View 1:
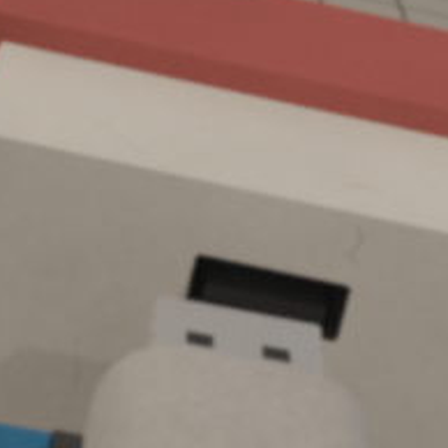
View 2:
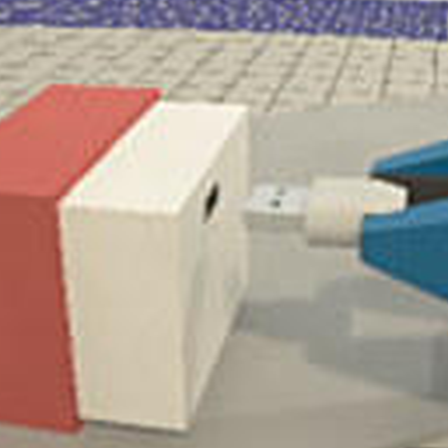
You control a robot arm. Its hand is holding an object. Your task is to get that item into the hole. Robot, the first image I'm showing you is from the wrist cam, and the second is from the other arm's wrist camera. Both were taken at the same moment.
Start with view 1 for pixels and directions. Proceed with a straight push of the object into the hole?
No. Shift the object 3 mm to the right and 1 mm away from the viewer. Then guide it straight in.

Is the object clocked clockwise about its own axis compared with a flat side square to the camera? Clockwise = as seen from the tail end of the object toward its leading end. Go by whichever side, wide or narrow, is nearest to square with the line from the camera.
yes
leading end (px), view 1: (233, 337)
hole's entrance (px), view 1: (266, 298)
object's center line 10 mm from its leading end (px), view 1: (230, 410)
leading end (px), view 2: (250, 207)
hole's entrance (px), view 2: (211, 201)
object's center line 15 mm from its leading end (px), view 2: (326, 211)
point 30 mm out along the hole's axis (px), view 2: (360, 211)
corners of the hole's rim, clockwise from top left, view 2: (217, 179), (218, 201), (204, 225), (203, 202)
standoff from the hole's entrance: 8 mm
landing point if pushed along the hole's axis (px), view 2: (208, 204)
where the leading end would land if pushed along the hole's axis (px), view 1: (233, 283)

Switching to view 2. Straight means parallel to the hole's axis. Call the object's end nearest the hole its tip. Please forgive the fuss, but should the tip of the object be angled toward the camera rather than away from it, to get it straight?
Yes

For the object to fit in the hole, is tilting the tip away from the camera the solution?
No
